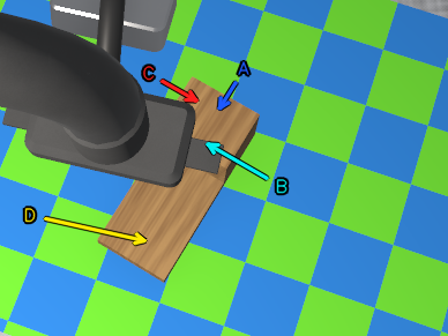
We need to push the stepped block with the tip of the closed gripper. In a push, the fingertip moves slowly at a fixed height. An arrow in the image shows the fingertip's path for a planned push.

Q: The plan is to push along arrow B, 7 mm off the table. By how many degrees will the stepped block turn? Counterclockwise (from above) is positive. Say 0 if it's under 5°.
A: 19

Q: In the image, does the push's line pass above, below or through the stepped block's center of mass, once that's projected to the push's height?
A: Above it

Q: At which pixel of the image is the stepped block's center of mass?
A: (194, 154)

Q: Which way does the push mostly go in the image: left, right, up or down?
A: left

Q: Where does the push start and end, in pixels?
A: From (266, 178) to (208, 144)
